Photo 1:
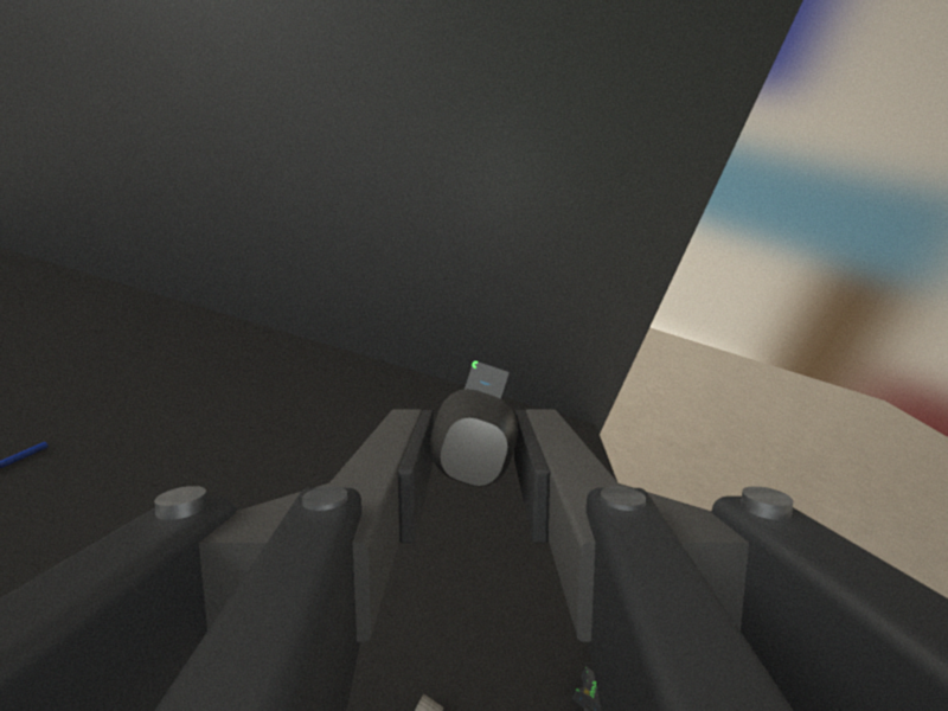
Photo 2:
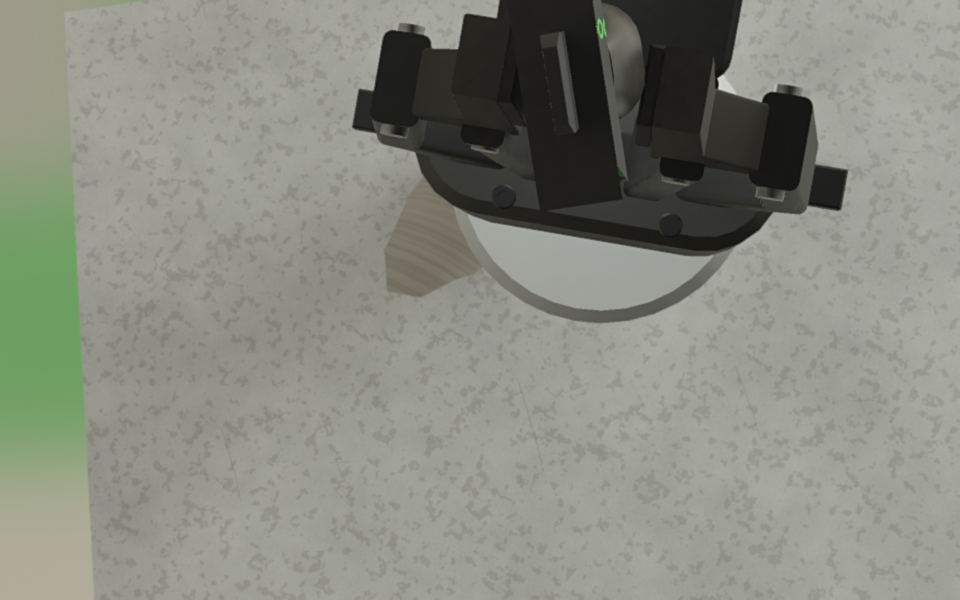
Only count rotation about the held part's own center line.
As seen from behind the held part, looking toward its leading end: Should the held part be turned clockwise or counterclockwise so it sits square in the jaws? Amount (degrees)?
counterclockwise, 18 deg
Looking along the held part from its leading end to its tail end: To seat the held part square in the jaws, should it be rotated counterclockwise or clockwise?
clockwise
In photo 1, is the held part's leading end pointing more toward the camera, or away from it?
away
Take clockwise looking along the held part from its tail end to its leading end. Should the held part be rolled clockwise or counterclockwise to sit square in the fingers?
counterclockwise
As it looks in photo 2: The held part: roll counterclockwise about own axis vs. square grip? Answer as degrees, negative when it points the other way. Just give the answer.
+18
